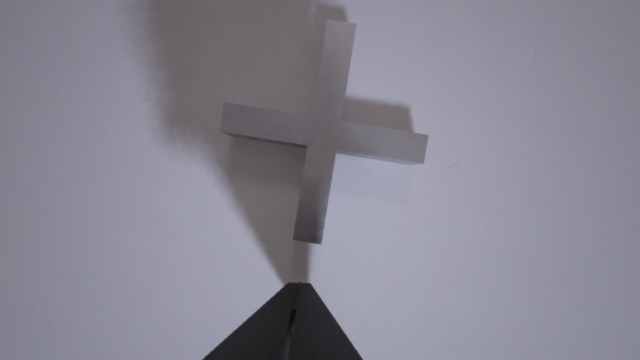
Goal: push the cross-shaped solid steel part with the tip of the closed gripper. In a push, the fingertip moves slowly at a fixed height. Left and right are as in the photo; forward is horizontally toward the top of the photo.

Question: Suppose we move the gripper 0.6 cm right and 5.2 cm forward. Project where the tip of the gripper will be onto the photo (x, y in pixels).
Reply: (310, 203)

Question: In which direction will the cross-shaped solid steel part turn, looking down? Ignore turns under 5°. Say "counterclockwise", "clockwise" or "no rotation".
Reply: no rotation

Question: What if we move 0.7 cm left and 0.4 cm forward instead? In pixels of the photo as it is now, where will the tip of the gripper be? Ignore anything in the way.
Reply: (286, 287)

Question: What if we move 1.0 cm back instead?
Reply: (300, 311)

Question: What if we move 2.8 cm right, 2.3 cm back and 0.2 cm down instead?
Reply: (347, 330)
